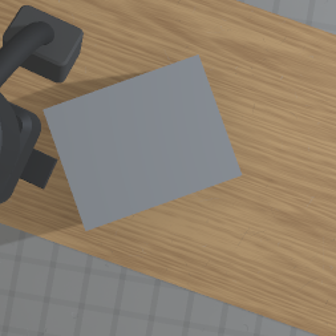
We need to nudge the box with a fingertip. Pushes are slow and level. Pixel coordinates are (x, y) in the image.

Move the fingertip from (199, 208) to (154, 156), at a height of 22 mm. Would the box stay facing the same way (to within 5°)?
Yes.
